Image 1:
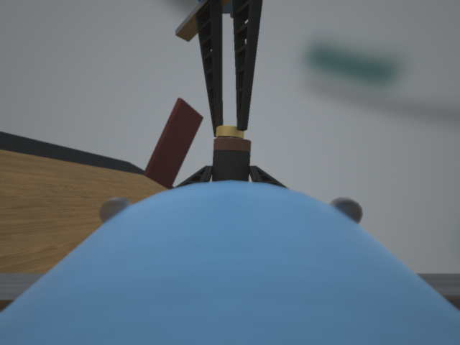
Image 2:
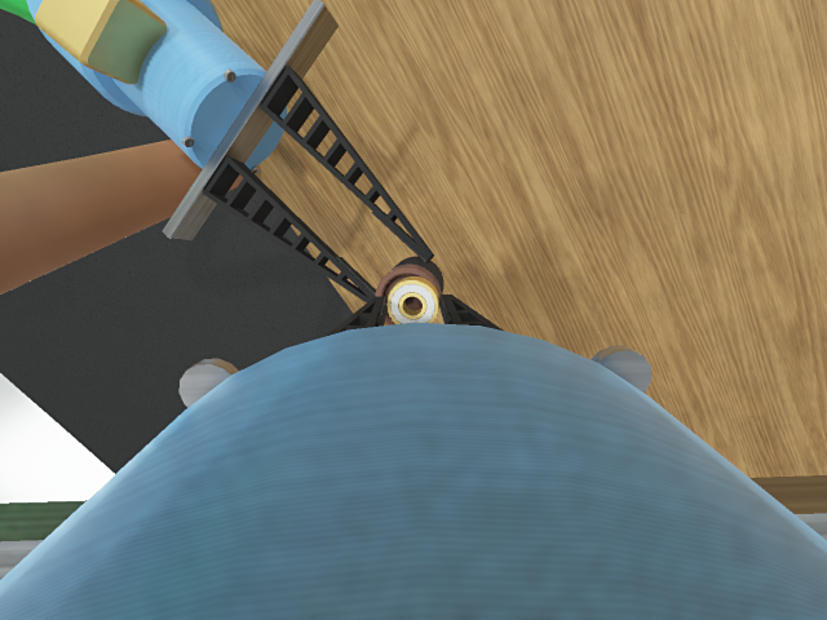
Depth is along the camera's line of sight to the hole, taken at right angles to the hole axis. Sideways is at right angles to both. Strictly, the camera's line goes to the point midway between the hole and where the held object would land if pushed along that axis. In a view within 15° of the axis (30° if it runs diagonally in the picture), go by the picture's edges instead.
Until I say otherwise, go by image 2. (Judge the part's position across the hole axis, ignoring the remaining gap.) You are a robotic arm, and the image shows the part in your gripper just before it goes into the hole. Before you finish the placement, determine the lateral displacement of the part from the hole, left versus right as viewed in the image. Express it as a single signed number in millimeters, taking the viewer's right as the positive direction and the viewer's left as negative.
+2.8 mm

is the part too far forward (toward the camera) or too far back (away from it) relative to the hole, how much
too far forward, 1.5 mm
